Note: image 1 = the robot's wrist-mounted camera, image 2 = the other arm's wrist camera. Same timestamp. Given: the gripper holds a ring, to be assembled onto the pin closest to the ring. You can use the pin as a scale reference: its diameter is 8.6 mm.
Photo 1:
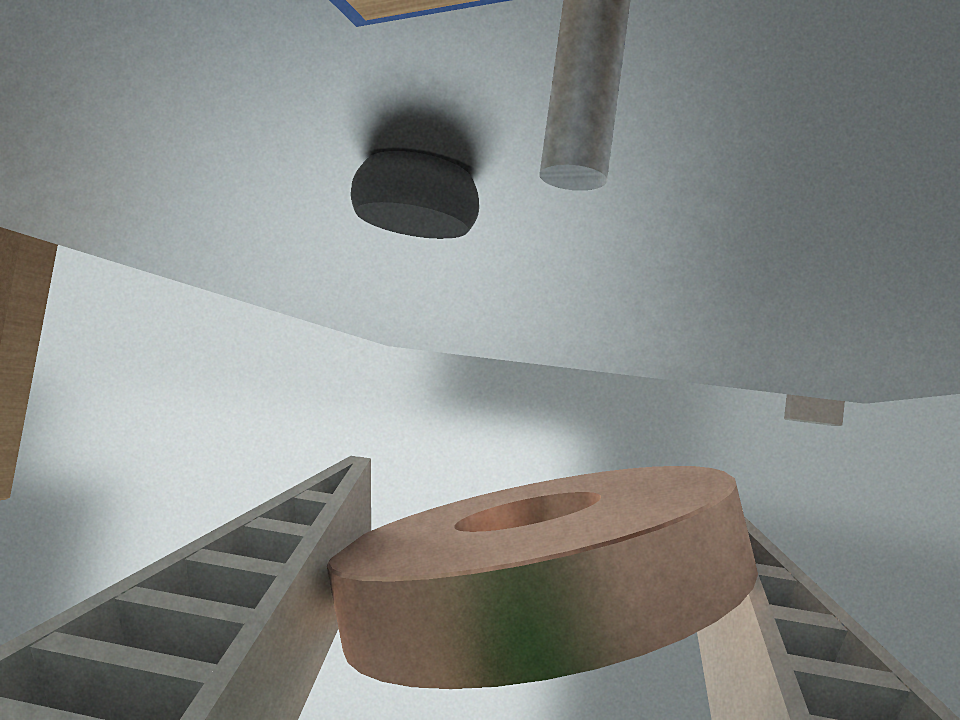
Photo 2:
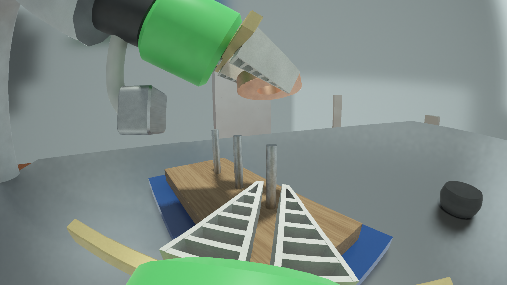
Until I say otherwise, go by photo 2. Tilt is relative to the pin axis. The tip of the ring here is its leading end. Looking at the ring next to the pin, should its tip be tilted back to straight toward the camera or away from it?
Its tip should be tilted back away from the camera.
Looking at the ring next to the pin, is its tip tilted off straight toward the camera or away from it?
Its tip is tilted off toward the camera.
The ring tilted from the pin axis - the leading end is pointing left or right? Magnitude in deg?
6° right
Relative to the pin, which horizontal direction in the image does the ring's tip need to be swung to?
Left
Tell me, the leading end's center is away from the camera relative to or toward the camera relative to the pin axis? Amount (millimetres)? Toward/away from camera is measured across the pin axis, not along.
0.7 mm toward
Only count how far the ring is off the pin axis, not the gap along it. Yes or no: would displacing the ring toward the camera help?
No
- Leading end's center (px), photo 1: (527, 510)
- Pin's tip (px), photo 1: (572, 178)
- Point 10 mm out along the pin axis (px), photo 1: (562, 254)
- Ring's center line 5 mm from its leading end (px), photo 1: (536, 551)
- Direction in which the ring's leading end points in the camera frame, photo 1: [-0.21, -0.97, 0.08]
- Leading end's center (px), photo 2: (269, 90)
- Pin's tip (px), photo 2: (271, 145)
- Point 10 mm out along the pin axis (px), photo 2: (271, 132)
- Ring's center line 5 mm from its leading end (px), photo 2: (268, 83)
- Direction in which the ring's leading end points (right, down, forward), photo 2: [0.08, 0.99, -0.12]
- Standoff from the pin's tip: 42.0 mm
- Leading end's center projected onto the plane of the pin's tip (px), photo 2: (269, 145)
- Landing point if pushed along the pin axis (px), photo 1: (572, 173)
